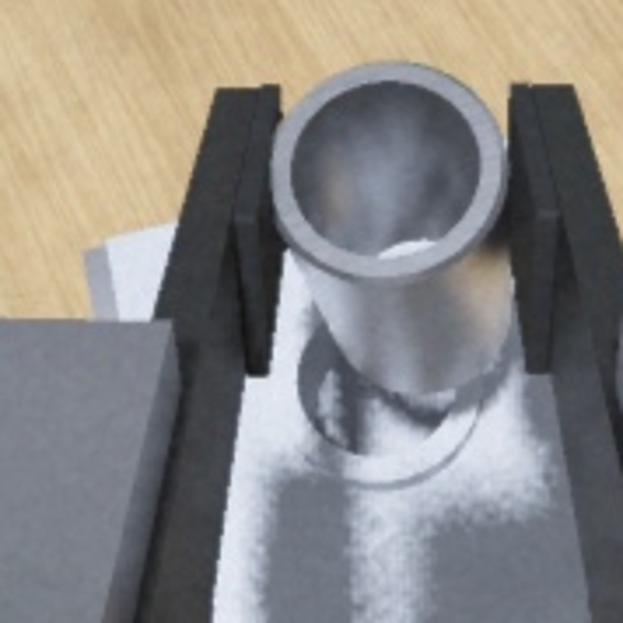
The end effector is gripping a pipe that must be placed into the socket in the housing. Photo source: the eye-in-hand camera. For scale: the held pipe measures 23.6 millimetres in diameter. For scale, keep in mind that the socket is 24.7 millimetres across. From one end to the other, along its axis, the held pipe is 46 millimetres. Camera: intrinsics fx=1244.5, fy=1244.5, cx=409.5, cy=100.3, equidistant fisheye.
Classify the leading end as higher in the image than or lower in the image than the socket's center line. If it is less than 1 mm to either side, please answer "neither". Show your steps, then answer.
Leading end at [420, 306], socket at [376, 378]
Gap along the axis ≈ 30.3 mm
Pushed straight in, it lands at [425, 363]
Its miss has a component of 14.1 px toward the top of the picture
Scale that way ≈ 6.32 px/mm
Offset = 14.1 / 6.32 = 2.2 mm
Answer: higher
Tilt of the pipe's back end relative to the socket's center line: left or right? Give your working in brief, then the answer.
Leading end at [420, 306]
30 mm back along its center line: [400, 226]
If it were straight, that would be at [413, 226]
The difference has a component of 13.7 px left
At about 9.31 px/mm, that's 13.7 / 9.31 = 1.5 mm
Its back end leans asin(1.5 / 30) = 3° that way, so its leading end points right
Answer: left
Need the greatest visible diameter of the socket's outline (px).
161
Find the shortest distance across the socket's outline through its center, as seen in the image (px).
154
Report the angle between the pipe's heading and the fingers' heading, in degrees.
52
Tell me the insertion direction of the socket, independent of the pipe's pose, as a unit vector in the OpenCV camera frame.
[0.03, 0.44, 0.90]
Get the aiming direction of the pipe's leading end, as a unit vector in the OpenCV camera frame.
[0.08, 0.44, 0.89]
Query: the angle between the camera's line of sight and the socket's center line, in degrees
14
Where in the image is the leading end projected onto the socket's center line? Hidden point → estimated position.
[363, 323]
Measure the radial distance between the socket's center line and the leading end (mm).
7.8
